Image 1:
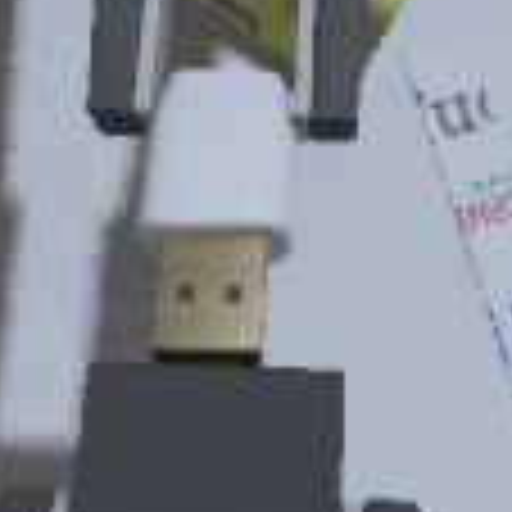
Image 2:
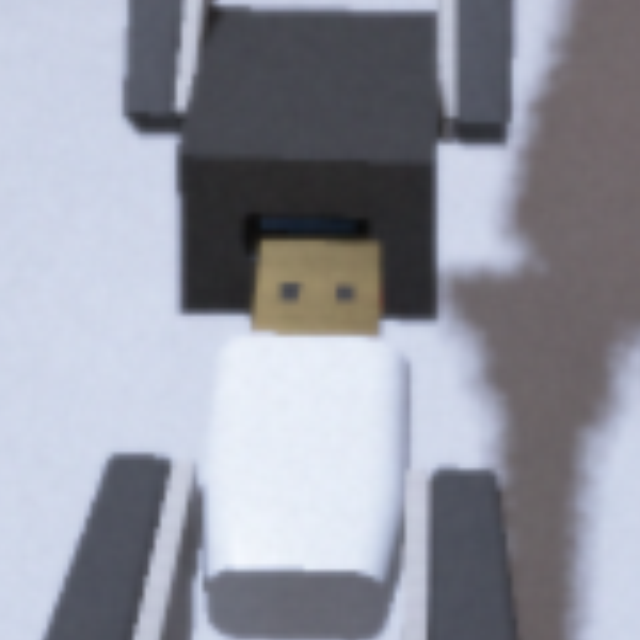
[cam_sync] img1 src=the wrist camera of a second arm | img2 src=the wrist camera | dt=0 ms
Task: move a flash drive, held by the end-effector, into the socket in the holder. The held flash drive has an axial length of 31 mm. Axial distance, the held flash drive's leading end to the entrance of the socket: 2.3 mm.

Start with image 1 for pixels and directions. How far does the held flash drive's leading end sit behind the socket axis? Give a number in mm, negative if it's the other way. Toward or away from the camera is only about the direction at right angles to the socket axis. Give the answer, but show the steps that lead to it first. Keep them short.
Image 1: tip at (206, 360), socket at (220, 386)
Image 2: tip at (321, 256), socket at (307, 239)
Let g be the gap along the axis, d the offset away from image 1's camera, and s the offset to the right in image 1
s ≈ -1.6 mm
In image 1 it looks 2.3 mm out along the axis: 0.98 g - 0.2 d = 2.3
In image 2 it looks 1.3 mm out along the axis: 0.66 g + 0.74 d + 0.13 s = 1.3
Solving: g = 2.3 mm, d = 0.0 mm
So: 0.0
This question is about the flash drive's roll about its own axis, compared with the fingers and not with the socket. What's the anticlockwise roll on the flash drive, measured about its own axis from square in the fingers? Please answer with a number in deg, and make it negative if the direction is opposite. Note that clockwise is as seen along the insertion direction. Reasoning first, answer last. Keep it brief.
Across its tip, its midline runs from (151, 358) to (262, 361)
Square in the fingers, that would run from (151, 358) to (262, 361)
So it's rolled about 0°
So: 0
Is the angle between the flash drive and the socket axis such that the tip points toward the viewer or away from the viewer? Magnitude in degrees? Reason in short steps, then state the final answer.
Tip at (206, 360)
30 mm back along its center line: (226, 95)
If it were straight, that would be at (226, 78)
The difference has a component of 14.4 px away from the viewer
At about 3.17 px/mm, that's 14.4 / 3.17 = 4.5 mm
Its rear end leans asin(4.5 / 30) = 9° that way, so its tip points toward the viewer
So: Toward, 9°
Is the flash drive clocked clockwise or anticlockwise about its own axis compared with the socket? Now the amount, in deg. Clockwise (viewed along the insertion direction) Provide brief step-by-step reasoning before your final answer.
Across its tip, its midline runs from (151, 358) to (262, 361)
Matched to the socket, that would run from (151, 358) to (262, 361)
So it's rolled about 0°
So: 0°
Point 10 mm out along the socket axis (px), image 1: (227, 281)
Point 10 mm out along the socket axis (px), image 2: (298, 321)
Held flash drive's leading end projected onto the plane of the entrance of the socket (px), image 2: (323, 238)
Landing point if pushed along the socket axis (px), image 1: (205, 385)
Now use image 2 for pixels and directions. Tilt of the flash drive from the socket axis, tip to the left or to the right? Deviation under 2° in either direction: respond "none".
none
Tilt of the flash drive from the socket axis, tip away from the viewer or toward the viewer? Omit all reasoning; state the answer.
Toward
